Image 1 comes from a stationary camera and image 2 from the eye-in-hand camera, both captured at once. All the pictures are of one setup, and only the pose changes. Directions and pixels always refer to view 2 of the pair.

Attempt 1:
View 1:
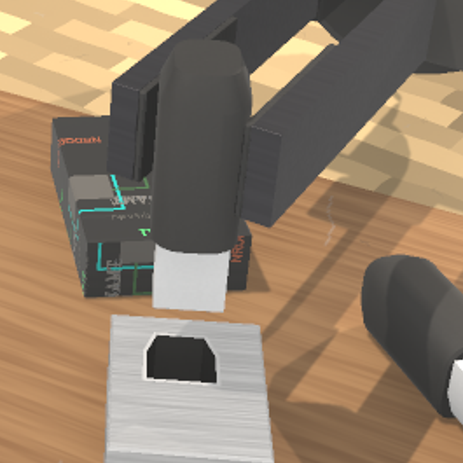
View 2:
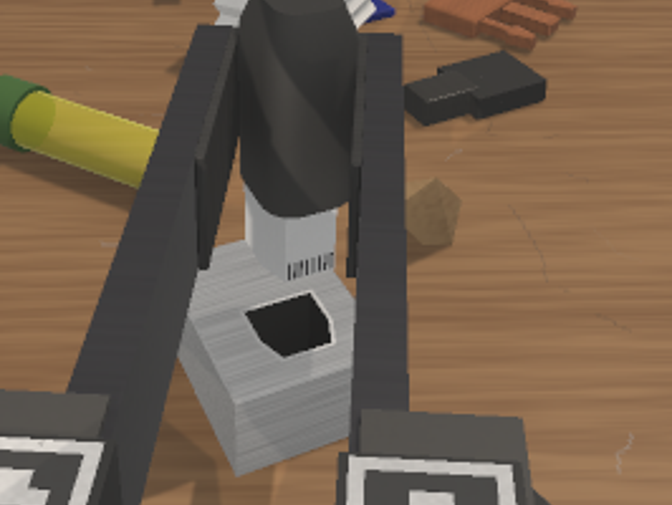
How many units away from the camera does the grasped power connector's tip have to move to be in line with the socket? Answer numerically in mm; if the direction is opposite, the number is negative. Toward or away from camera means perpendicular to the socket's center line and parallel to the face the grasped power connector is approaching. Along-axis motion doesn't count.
0.0
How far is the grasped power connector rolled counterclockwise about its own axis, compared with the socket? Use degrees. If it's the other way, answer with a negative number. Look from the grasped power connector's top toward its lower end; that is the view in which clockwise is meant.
0
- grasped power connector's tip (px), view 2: [293, 253]
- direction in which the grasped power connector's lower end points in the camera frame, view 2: [-0.04, 0.88, 0.46]

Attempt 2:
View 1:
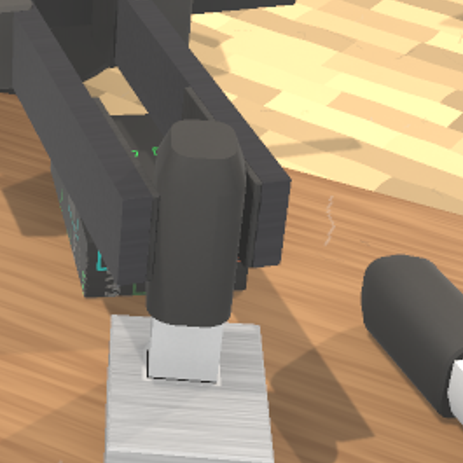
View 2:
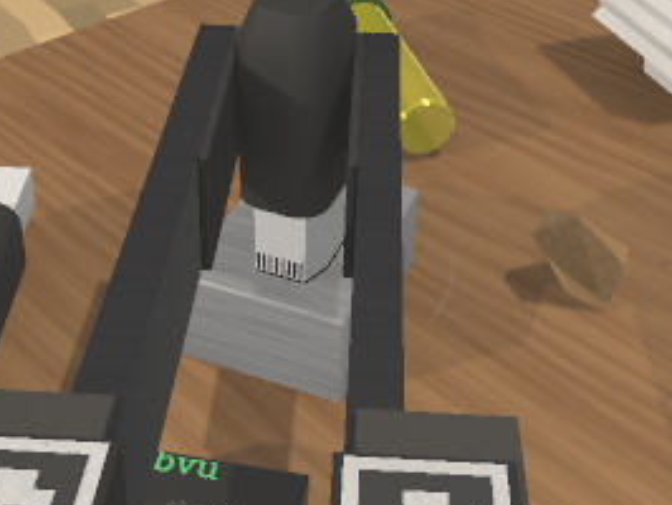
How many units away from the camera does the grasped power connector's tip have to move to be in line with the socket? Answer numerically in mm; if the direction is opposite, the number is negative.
-0.1
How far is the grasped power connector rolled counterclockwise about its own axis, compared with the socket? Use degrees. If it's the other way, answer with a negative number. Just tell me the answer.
0
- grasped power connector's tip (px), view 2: [295, 252]
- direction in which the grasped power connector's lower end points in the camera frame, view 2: [-0.03, 0.88, 0.47]

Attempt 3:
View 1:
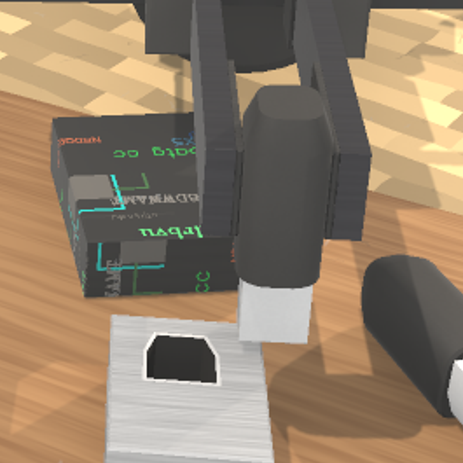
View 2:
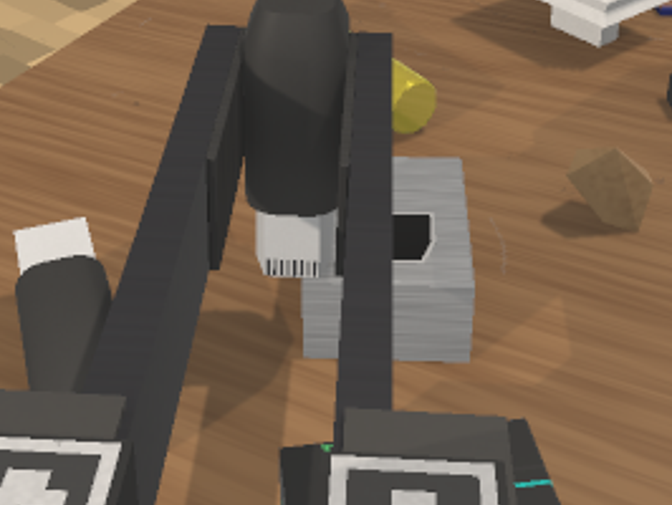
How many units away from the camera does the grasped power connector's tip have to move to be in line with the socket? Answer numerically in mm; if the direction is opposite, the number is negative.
+9.2
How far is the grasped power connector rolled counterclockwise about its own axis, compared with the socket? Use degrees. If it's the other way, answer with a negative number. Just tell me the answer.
0
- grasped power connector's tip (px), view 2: [294, 252]
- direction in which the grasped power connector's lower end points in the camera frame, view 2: [-0.03, 0.88, 0.47]

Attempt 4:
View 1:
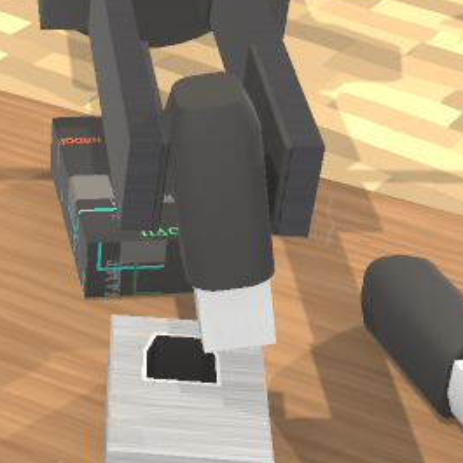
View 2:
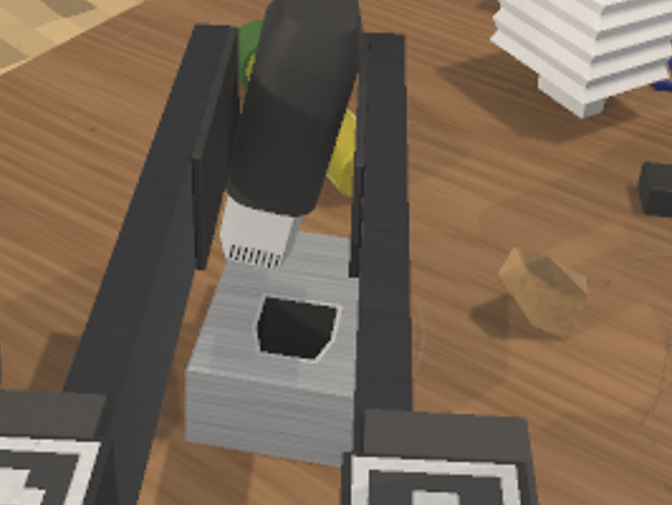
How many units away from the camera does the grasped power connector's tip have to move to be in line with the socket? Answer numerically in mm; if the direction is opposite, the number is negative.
-8.4
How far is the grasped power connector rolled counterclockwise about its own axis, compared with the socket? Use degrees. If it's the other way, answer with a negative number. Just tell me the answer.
+6
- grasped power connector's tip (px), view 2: [256, 238]
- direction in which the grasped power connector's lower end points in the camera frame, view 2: [-0.24, 0.81, 0.54]

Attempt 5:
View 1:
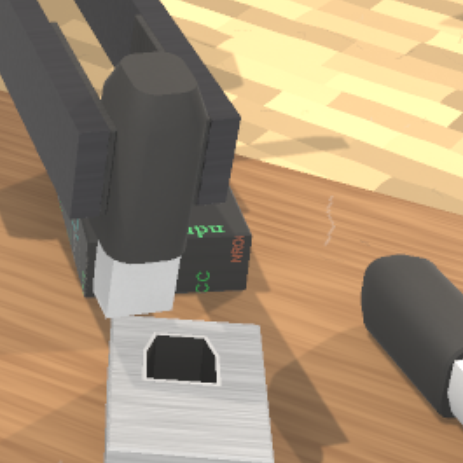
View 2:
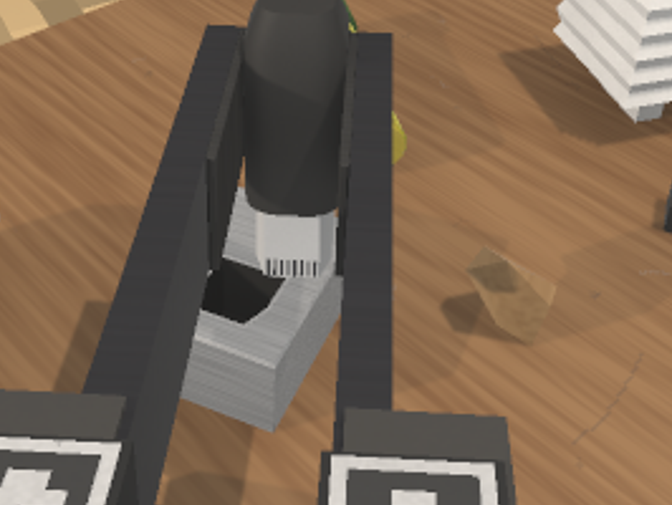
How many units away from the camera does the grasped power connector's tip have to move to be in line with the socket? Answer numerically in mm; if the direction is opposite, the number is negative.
+5.4
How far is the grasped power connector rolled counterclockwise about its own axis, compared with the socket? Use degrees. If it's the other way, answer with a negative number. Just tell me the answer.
+20
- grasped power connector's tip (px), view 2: [294, 252]
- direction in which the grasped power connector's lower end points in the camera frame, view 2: [-0.03, 0.88, 0.47]
